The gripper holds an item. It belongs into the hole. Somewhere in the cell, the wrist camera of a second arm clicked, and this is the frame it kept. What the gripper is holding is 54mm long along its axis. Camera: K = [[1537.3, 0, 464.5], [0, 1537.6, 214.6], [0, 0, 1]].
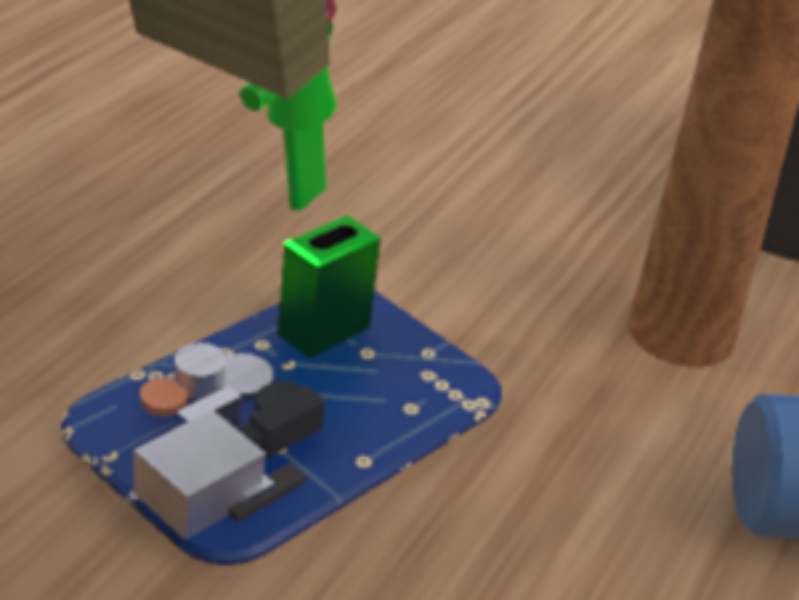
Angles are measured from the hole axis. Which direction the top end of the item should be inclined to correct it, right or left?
It should be inclined to the right.
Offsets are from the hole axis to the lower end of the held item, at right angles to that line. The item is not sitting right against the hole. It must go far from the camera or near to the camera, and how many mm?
Far from the camera, by 1 mm.
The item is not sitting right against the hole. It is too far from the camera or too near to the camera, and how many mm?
Too near to the camera, by 1 mm.
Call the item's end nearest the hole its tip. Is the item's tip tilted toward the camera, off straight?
No.
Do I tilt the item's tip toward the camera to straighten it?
Yes.
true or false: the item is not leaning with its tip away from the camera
false
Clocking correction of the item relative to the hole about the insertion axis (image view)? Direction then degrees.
CW 11 deg
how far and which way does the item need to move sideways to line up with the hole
4 mm right
